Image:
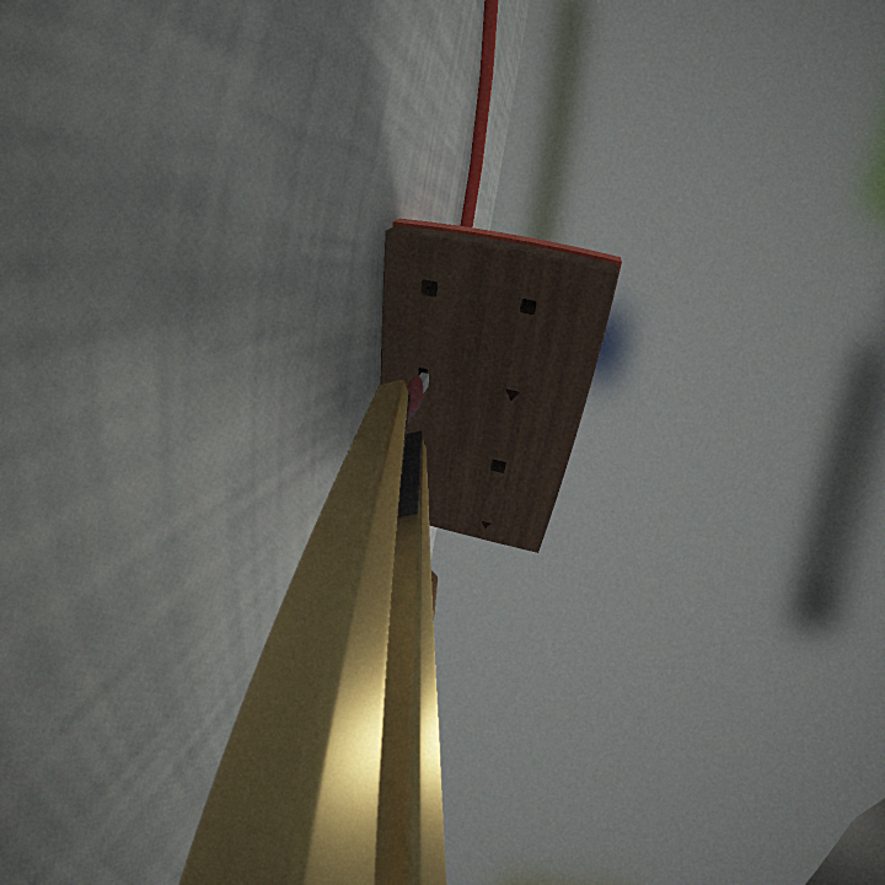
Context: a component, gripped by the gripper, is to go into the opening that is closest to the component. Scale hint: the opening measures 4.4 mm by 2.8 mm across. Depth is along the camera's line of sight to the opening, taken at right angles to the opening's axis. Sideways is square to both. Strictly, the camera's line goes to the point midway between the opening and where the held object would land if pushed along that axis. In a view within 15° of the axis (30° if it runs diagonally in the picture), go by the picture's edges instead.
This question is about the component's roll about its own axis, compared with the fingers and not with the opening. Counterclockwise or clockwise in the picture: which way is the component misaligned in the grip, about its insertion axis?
clockwise
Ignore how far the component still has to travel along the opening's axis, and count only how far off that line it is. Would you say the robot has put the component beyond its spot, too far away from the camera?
No
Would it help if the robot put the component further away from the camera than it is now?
Yes
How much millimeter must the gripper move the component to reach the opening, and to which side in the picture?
1.3 mm to the left
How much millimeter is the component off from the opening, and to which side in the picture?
1.3 mm to the right
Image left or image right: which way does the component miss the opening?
Image right
